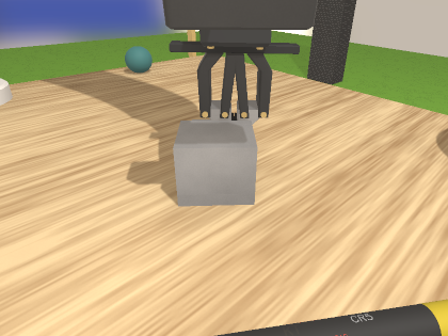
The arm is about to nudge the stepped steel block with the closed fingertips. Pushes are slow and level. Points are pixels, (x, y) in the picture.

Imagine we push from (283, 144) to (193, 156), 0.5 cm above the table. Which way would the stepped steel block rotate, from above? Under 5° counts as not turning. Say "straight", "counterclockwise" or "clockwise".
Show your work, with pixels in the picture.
In the picture, it goes mostly left.
The center of mass is at (216, 154). Projected to the push's height, it's at (216, 168).
The push's line passes above the center of mass.
Pushing left, above the center of mass, turns it counterclockwise.
Answer: counterclockwise
